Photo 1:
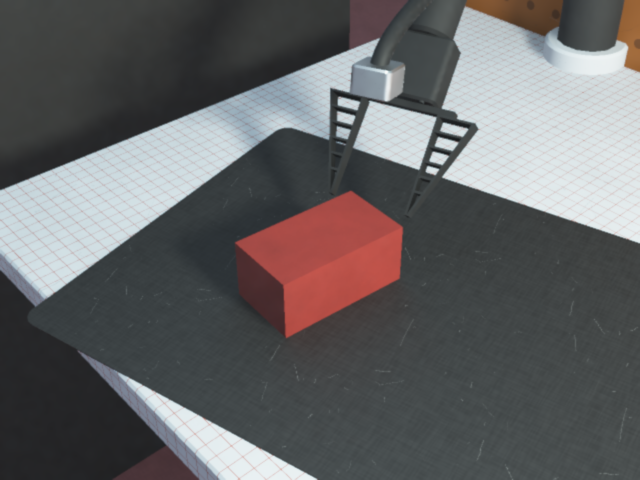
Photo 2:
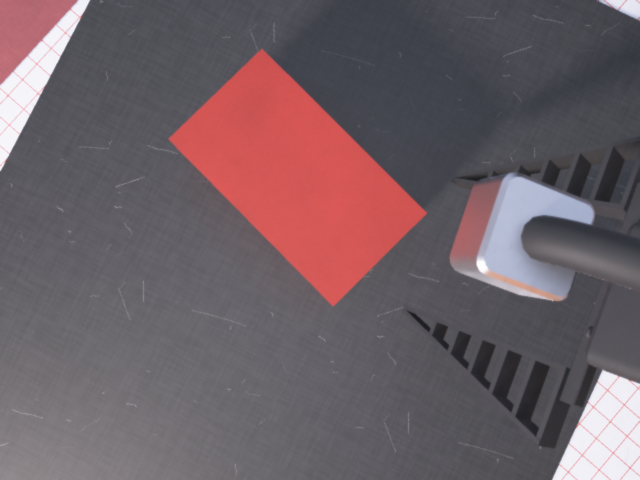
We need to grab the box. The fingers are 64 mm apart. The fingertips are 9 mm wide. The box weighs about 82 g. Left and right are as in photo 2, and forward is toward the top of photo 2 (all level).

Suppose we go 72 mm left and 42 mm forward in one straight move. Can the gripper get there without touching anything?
No
